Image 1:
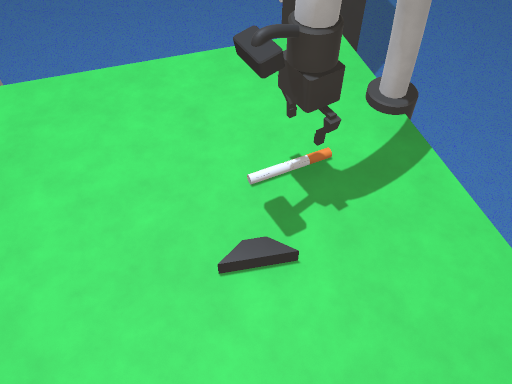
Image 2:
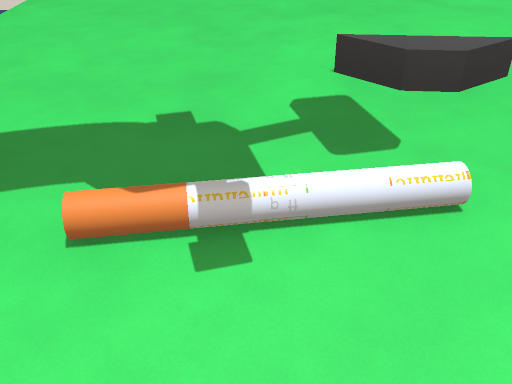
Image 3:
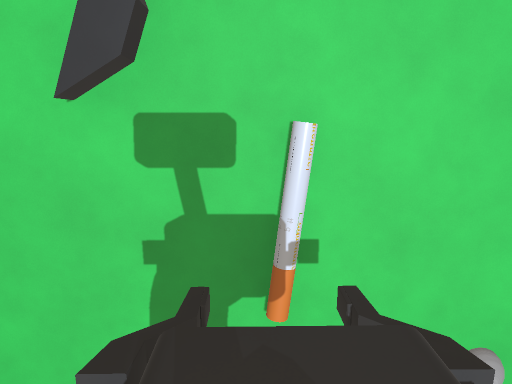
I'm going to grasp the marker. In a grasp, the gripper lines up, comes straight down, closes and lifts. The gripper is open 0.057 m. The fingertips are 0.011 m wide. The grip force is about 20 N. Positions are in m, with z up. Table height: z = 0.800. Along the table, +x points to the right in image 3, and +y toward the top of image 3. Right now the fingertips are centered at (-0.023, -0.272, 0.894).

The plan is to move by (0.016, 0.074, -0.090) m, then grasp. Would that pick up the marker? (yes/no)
yes

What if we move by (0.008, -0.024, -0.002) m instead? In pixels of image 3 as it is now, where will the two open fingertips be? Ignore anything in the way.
(229, 341) and (351, 340)

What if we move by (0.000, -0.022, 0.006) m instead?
(209, 350) and (337, 348)

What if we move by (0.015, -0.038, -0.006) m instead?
(244, 363) and (360, 361)
